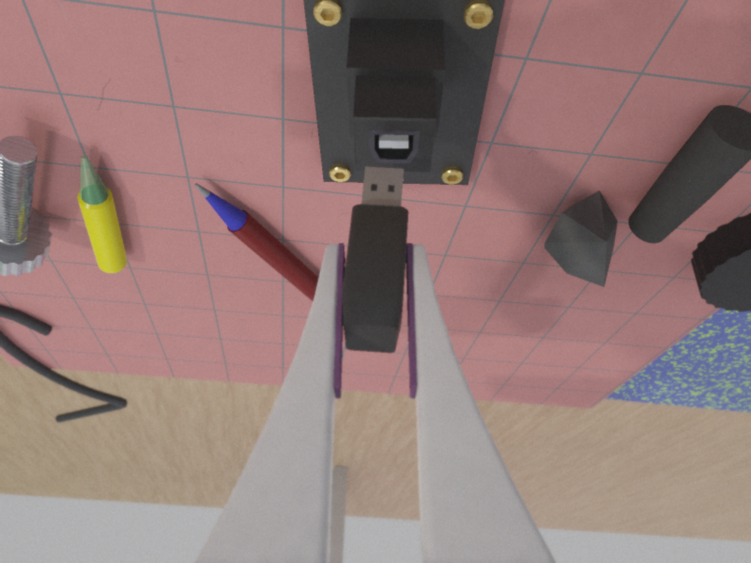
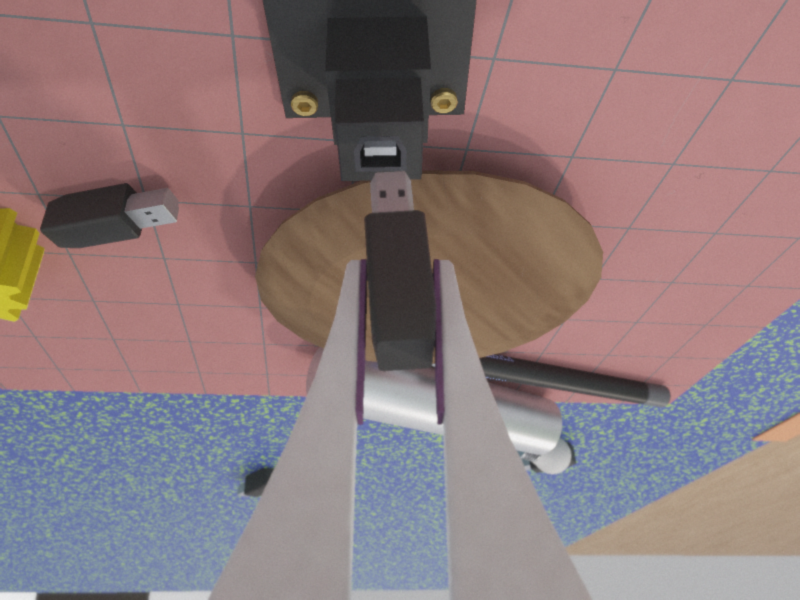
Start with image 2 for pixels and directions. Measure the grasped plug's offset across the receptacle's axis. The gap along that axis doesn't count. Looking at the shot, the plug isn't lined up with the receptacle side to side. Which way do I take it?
Left
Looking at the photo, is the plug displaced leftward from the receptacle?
No
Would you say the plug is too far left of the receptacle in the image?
No
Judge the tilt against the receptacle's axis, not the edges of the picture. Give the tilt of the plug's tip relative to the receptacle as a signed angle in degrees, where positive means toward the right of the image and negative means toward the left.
-3°
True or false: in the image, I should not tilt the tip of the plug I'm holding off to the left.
True
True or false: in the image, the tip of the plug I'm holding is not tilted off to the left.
False
